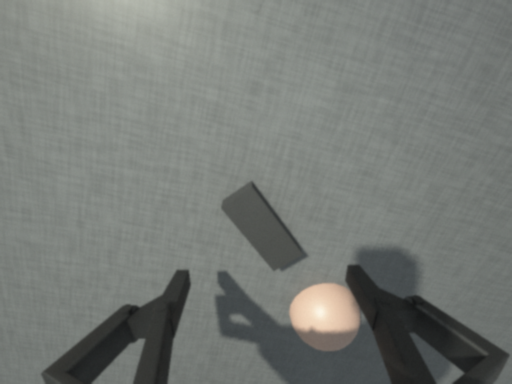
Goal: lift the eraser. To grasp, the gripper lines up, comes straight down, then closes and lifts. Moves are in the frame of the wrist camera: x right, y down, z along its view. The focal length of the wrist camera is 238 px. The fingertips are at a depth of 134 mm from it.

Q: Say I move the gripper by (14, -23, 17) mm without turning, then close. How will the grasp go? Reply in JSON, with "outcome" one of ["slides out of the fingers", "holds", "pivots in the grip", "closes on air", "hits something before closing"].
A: {"outcome": "holds"}

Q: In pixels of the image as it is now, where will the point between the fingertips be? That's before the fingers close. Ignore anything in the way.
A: (289, 229)

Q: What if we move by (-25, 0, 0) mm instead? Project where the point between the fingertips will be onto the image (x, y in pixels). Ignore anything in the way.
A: (224, 275)
